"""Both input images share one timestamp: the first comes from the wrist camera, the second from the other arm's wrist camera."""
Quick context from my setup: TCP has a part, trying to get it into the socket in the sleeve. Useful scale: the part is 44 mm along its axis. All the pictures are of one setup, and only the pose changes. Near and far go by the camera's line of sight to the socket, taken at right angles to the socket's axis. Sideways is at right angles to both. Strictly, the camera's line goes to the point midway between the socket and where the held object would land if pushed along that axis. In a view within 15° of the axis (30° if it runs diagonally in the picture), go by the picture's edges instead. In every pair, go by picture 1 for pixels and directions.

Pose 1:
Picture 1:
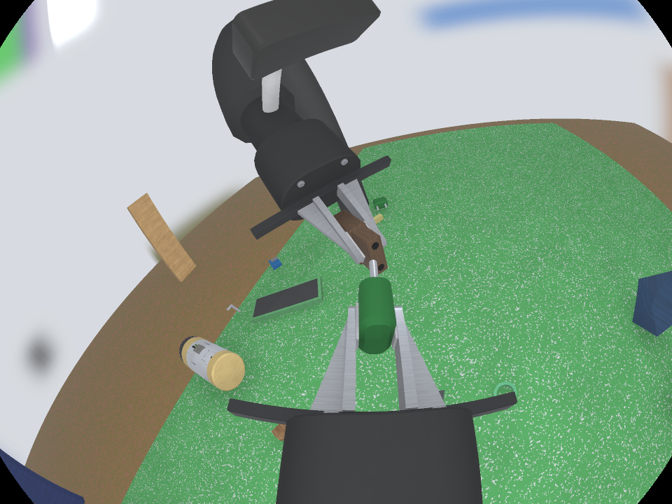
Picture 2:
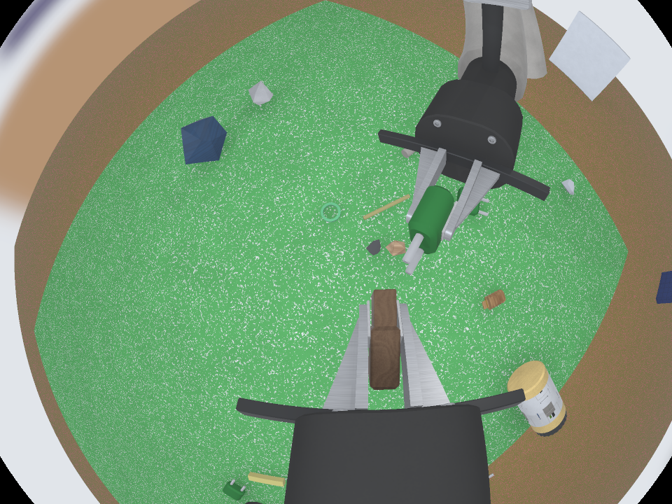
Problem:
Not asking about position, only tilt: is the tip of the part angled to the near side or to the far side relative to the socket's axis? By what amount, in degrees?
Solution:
15.7 degrees to the far side

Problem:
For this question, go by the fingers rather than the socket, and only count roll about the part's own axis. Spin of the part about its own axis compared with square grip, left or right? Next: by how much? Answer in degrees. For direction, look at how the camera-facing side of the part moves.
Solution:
0.0 degrees
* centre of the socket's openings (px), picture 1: (378,257)
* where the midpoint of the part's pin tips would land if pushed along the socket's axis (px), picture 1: (361,264)

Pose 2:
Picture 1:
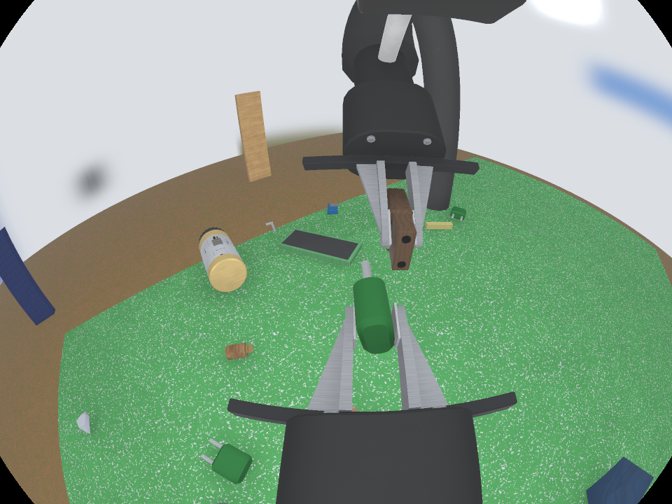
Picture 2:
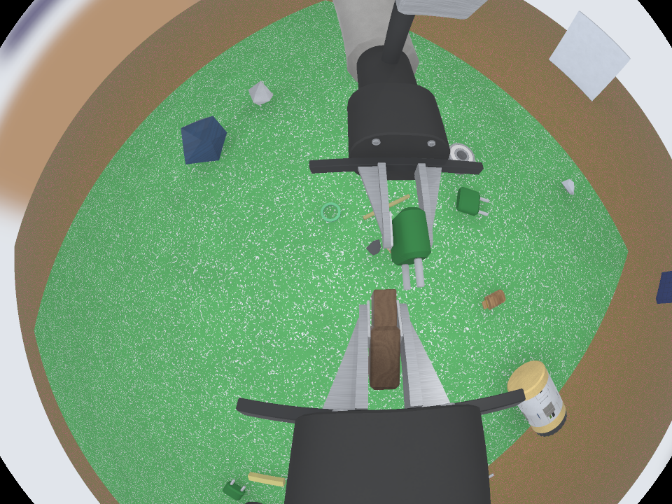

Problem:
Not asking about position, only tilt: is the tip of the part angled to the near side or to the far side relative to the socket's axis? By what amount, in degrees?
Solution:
3.1 degrees to the far side

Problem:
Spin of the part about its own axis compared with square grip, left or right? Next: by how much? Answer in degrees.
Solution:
11.9 degrees left
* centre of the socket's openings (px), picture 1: (403,252)
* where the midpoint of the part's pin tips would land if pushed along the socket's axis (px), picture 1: (367,270)
